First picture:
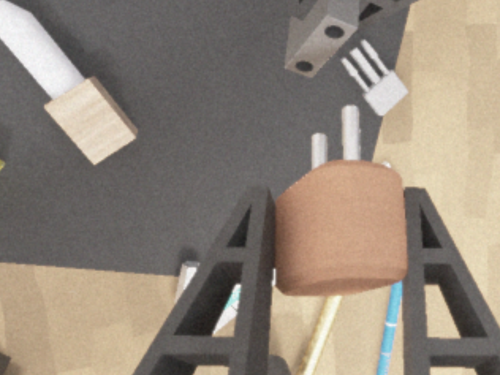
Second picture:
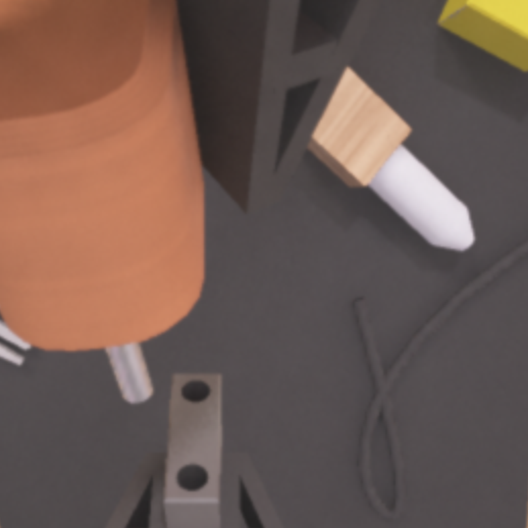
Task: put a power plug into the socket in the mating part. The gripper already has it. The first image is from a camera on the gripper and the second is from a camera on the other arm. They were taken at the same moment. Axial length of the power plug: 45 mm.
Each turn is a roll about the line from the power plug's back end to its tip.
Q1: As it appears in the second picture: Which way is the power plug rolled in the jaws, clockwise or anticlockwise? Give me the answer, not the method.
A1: clockwise

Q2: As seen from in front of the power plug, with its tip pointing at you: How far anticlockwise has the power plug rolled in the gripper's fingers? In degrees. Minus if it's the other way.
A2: 29
